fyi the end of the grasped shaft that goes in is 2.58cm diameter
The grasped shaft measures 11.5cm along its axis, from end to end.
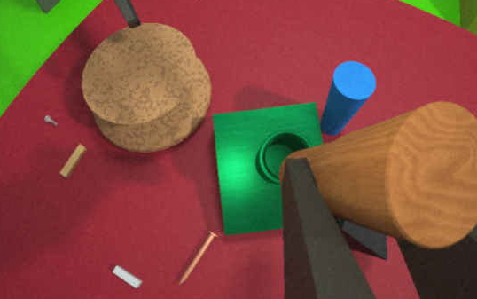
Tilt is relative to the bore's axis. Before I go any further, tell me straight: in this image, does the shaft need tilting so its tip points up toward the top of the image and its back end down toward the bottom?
No

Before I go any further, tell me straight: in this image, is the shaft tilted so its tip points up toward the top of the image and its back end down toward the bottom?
Yes

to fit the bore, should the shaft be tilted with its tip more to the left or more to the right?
right

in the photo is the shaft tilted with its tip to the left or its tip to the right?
left

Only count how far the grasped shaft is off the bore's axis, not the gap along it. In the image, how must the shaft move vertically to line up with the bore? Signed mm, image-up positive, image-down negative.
+12.8 mm

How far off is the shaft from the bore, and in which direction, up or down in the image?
12.8 mm down

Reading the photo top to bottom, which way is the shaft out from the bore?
Toward the bottom

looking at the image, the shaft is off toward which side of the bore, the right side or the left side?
the right side

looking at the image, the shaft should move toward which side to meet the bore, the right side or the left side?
the left side

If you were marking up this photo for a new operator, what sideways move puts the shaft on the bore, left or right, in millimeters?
Left, 1.7 mm
